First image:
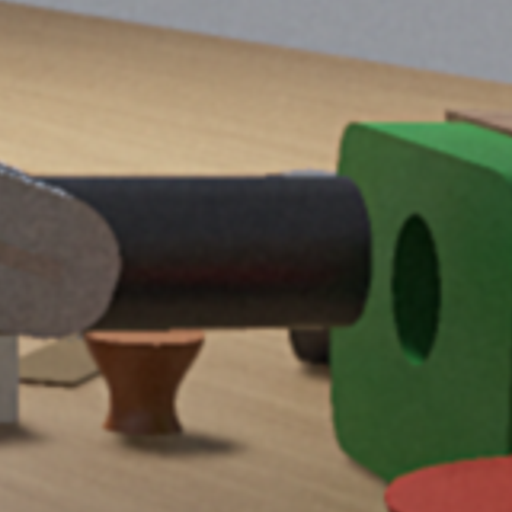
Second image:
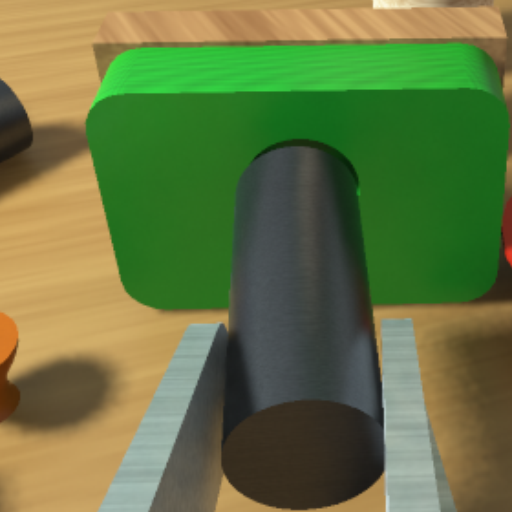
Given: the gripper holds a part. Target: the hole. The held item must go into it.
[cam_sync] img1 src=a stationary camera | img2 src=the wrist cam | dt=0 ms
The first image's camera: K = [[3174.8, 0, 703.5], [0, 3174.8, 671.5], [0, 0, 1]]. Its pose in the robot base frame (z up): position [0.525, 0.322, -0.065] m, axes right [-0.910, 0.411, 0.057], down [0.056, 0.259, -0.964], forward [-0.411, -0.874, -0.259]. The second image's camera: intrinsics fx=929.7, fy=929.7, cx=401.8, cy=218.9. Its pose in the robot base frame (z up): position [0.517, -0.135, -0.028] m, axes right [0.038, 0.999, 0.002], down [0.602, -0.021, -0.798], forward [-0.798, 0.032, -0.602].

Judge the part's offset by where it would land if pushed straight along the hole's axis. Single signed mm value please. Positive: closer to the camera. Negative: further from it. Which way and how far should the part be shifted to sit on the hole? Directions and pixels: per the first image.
-0.8
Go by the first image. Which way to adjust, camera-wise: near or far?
Far.
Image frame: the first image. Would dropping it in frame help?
Yes
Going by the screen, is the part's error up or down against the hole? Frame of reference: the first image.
The error is up on the screen.
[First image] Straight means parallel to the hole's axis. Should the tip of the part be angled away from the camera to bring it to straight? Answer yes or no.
no
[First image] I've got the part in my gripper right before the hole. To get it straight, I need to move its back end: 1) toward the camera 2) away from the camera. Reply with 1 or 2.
2
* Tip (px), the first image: (343, 251)
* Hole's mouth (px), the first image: (415, 289)
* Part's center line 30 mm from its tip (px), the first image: (159, 253)
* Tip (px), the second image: (297, 198)
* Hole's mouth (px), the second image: (302, 187)
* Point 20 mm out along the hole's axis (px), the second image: (297, 247)
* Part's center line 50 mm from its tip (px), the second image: (304, 389)
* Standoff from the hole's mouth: 12.0 mm
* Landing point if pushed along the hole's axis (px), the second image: (300, 163)
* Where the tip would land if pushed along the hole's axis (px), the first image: (416, 251)
